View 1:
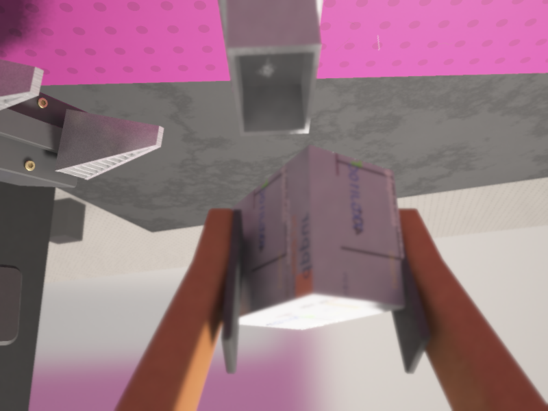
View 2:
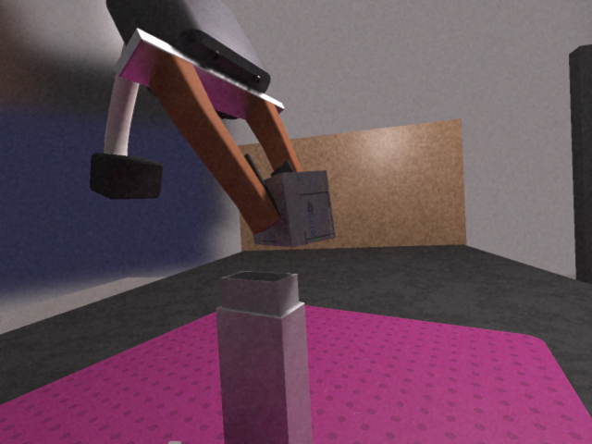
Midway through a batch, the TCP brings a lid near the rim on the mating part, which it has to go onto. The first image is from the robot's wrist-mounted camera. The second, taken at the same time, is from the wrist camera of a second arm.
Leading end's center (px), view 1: [303, 191]
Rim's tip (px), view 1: [274, 97]
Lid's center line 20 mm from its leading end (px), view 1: [305, 265]
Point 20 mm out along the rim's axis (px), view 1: [279, 174]
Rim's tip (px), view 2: [258, 276]
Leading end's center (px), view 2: [291, 241]
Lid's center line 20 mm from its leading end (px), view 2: [286, 203]
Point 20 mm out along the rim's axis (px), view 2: [256, 238]
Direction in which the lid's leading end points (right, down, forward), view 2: [0.14, 0.99, 0.04]
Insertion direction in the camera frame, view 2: [0.06, 1.00, 0.02]
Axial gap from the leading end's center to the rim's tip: 17.5 mm
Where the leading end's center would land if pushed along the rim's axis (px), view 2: [293, 275]
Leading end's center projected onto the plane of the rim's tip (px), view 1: [298, 132]
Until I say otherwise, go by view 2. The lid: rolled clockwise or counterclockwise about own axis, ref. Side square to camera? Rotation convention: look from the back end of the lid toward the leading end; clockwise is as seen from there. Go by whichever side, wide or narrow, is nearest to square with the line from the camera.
Counterclockwise
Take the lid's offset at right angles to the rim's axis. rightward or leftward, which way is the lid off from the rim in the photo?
rightward
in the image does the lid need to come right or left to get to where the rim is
left
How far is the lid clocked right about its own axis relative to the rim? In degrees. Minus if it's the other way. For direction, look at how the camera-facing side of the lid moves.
-29.4
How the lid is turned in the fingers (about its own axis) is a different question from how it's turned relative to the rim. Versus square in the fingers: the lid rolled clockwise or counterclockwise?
Clockwise
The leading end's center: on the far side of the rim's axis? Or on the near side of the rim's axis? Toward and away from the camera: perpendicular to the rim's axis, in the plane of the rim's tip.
Near side
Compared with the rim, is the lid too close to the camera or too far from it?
Too close
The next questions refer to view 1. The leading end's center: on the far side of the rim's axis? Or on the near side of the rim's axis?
Far side
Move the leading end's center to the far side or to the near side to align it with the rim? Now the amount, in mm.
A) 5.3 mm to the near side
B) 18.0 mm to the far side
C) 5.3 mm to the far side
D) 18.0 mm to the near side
D
